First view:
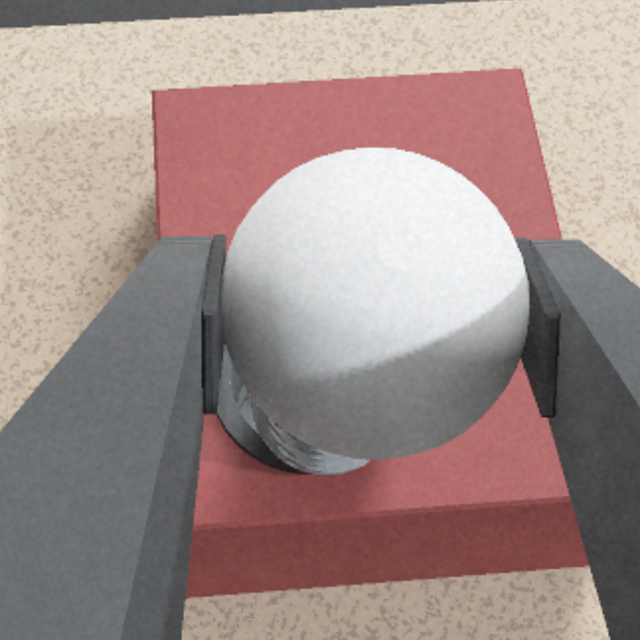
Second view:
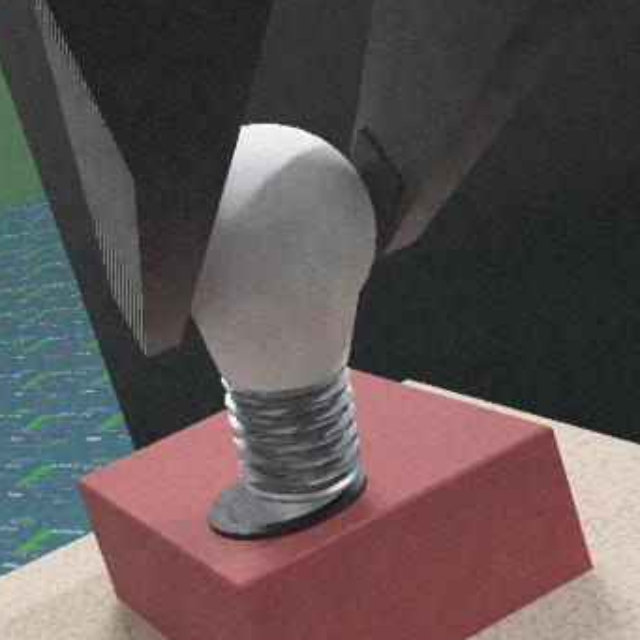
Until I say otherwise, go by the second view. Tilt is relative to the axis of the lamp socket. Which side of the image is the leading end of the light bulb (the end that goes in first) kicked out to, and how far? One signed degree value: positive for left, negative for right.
8°

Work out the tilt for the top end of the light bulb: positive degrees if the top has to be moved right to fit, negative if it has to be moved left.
-8°

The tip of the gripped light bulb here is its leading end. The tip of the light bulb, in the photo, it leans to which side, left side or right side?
left

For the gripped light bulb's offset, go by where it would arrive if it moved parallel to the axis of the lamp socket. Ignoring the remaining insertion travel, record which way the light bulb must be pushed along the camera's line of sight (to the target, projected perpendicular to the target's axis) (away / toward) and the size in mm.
Away, 4 mm

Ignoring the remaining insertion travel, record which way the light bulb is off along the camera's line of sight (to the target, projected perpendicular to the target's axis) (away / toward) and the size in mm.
Toward, 4 mm

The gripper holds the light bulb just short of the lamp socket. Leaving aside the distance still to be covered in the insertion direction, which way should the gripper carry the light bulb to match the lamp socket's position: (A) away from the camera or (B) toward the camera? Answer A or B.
A

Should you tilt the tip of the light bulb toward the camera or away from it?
toward

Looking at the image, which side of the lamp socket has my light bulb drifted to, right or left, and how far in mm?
Right, 3 mm

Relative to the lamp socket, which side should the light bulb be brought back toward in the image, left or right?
Left

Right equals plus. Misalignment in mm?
3 mm
